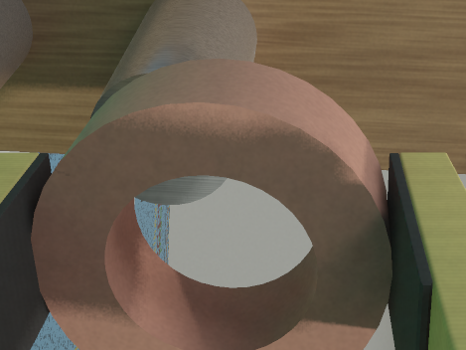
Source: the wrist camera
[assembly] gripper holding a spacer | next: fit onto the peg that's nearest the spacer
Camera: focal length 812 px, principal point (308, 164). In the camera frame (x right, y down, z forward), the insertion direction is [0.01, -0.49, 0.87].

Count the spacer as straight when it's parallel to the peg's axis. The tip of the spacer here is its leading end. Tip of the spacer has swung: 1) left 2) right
2
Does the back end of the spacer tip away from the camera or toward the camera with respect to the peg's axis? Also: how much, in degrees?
Toward, 2°
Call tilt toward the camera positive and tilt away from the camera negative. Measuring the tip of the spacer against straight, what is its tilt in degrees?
-2°
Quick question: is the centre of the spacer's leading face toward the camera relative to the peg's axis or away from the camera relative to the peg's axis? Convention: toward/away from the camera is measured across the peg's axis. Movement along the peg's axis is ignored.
Toward
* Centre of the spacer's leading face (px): (227, 209)
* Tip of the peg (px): (163, 141)
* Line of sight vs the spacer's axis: 31°
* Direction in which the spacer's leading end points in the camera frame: [0.05, -0.44, 0.89]
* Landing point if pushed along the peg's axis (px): (243, 121)
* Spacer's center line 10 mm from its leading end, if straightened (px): (219, 253)
